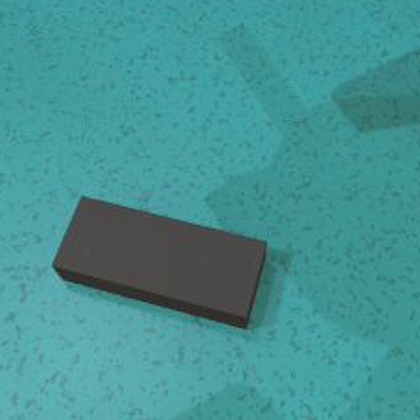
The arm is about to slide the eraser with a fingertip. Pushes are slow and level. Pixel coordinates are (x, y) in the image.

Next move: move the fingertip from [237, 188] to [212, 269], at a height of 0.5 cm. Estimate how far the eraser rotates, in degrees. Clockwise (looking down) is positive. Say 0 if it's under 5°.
30
